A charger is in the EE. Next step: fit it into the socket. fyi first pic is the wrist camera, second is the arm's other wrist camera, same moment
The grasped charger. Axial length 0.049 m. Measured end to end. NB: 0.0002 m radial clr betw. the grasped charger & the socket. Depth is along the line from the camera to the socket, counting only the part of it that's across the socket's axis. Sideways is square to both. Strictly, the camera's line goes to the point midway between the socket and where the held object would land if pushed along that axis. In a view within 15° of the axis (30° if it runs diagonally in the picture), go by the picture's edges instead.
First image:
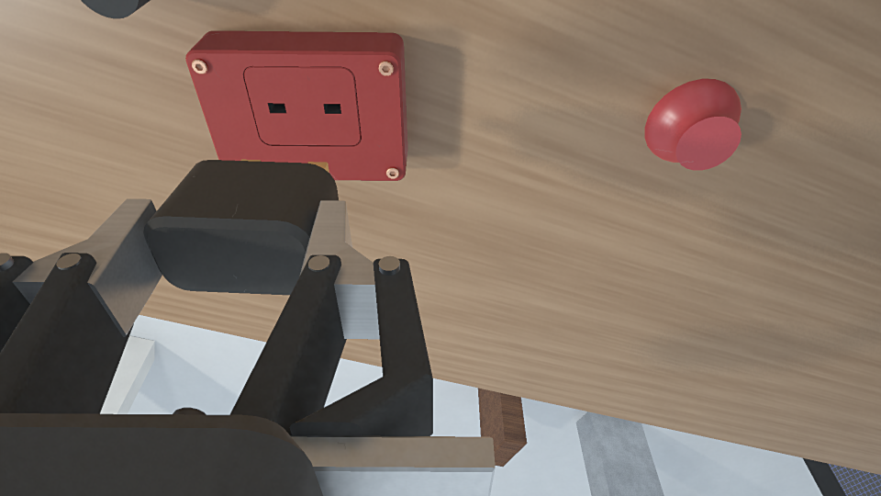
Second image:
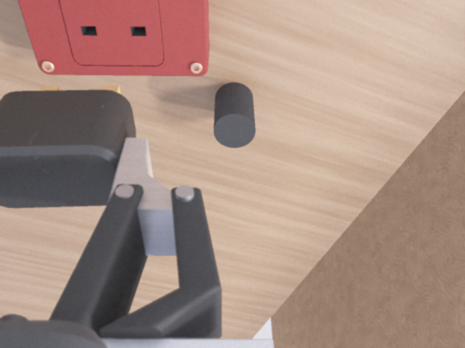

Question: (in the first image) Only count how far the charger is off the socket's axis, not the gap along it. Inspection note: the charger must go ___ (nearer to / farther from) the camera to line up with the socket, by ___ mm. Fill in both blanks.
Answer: Farther from, 4.2 mm

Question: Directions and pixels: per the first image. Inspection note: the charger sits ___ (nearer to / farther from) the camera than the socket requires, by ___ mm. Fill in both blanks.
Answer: Nearer to, 4.2 mm

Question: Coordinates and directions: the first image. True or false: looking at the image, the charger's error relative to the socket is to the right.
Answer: True

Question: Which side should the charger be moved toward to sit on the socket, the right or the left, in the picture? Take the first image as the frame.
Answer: left

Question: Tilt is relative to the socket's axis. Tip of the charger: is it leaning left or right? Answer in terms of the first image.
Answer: Right.
